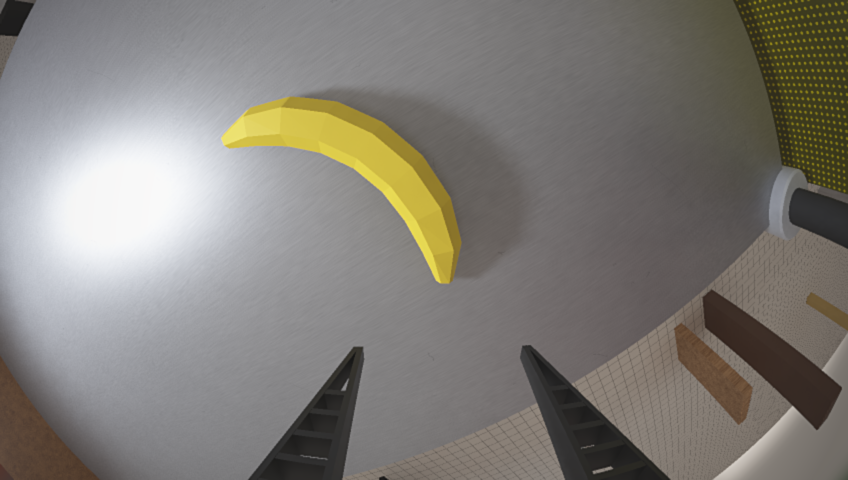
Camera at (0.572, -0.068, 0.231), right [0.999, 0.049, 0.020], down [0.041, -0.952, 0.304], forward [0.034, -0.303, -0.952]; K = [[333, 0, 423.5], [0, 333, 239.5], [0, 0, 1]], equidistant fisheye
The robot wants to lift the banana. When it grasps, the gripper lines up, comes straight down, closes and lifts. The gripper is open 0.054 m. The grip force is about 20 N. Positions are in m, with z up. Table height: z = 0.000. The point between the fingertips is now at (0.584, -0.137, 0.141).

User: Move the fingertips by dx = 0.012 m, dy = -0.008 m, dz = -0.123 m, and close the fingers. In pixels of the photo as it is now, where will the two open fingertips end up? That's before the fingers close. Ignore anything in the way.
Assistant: (407, 252) and (485, 253)

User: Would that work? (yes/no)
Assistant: no

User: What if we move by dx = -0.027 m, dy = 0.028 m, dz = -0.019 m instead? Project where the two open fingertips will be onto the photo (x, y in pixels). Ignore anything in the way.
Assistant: (298, 253) and (447, 255)

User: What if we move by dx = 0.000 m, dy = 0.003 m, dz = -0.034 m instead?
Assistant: (374, 299) and (500, 300)
